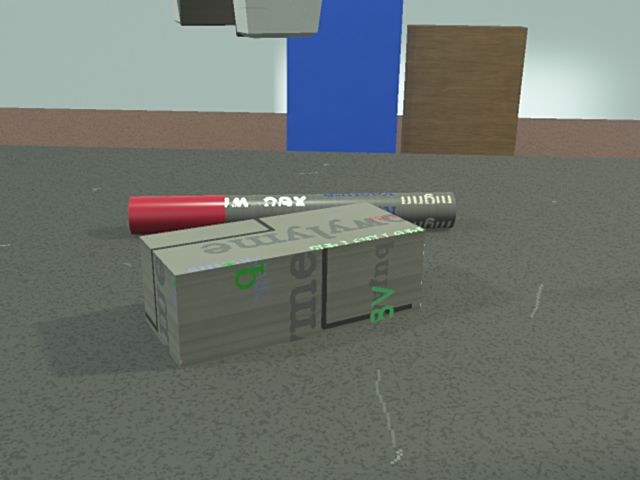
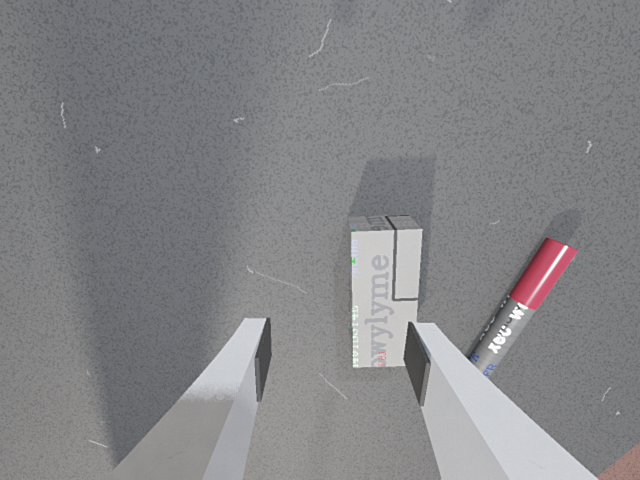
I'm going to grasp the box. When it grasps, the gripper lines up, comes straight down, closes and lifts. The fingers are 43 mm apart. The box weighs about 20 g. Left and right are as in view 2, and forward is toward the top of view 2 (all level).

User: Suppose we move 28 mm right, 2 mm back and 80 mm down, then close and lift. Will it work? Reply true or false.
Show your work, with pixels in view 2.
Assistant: Open fingertips: [344, 252] and [421, 254]
Their height above the table: 11 mm
Way in: clear.
The fingers overlap it by 17 mm from their tips.
Width at the pads: 35 mm
Once gripped, the pads press on it head-on.
Weight: about 20 g
Center of mass: [380, 291], 22 mm horizontally from the middle of where it's gripped
The pads can hold that.
Answer: true
